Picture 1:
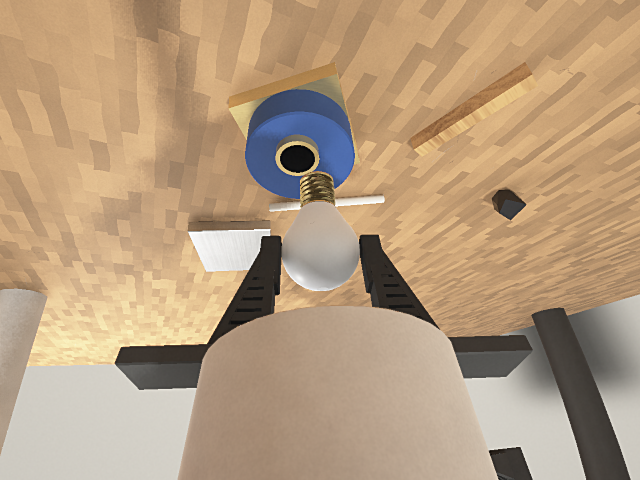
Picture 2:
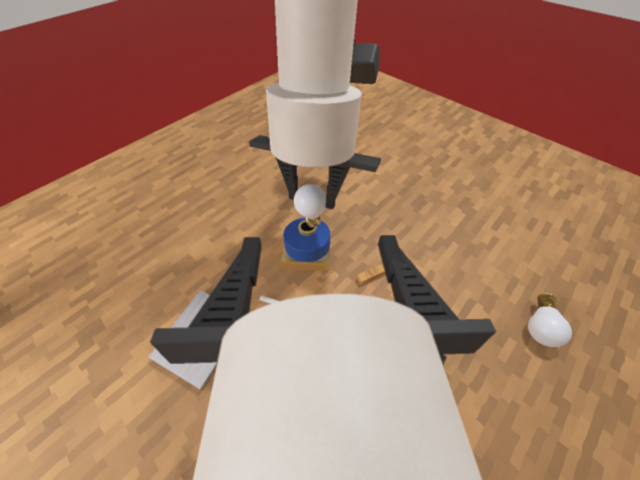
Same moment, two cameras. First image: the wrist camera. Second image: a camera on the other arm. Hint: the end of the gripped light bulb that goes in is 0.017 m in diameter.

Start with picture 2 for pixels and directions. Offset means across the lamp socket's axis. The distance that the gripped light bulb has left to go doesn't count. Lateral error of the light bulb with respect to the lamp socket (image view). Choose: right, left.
Right

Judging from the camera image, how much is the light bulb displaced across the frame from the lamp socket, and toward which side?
7 mm toward the right

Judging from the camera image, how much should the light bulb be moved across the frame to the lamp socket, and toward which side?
7 mm toward the left

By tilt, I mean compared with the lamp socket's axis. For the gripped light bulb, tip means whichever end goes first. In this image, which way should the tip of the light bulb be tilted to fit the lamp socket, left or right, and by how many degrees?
Left, 4 degrees

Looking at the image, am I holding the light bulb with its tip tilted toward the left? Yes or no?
No

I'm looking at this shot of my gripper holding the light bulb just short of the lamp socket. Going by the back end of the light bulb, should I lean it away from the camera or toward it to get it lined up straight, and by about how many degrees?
Away from the camera, 11°

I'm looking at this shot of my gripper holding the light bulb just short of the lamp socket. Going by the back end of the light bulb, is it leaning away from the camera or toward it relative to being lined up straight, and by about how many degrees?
Toward the camera, 11°

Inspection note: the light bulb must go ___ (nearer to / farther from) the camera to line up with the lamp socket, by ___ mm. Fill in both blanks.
Farther from, 6 mm

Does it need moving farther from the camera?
Yes.
